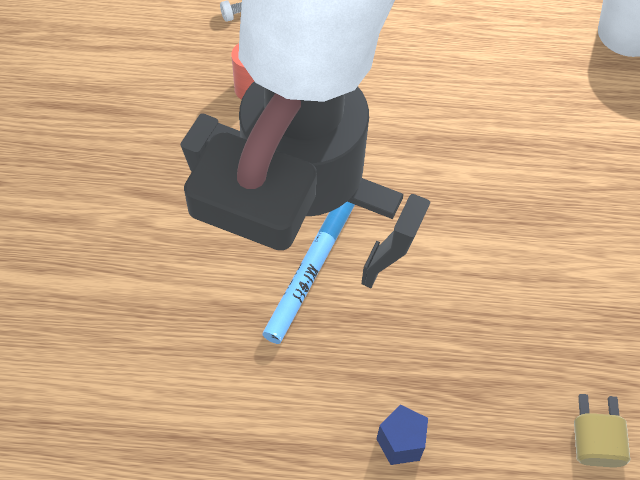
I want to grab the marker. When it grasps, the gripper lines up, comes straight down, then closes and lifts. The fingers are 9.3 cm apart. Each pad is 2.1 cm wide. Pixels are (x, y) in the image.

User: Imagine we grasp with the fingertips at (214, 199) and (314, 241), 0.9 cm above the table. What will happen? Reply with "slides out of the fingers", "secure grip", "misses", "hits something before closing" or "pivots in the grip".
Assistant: hits something before closing
